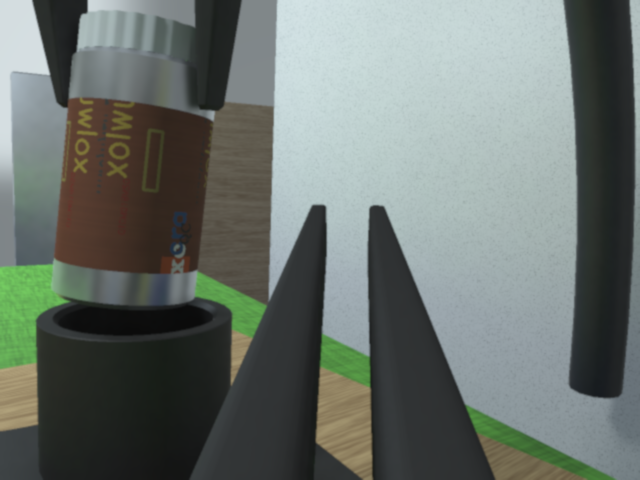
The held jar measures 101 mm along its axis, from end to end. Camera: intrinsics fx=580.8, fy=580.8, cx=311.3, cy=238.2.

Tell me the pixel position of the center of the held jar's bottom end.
(125, 296)
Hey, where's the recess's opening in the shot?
(138, 313)
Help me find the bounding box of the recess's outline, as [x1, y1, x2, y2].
[58, 296, 213, 334]
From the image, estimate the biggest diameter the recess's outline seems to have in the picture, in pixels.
156 px
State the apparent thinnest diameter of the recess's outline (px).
37 px
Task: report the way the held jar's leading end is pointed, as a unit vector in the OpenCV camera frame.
[-0.12, 0.99, 0.06]
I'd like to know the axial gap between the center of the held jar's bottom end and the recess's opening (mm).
5.0 mm
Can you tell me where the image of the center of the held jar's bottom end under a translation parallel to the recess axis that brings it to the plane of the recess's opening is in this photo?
(125, 308)
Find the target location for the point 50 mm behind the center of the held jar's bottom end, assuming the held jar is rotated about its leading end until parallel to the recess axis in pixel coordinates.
(124, 166)
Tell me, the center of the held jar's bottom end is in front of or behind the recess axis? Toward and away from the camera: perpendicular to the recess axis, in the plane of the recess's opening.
behind
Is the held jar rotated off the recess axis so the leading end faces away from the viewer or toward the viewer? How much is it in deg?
toward, 1.8°
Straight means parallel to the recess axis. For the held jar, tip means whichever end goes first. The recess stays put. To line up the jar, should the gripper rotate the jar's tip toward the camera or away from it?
Rotate the tip 1.8° away from the camera.
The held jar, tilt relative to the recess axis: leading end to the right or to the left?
left
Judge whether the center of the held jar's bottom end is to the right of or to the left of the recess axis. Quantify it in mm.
left, 5.0 mm
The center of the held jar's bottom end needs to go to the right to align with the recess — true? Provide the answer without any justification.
yes
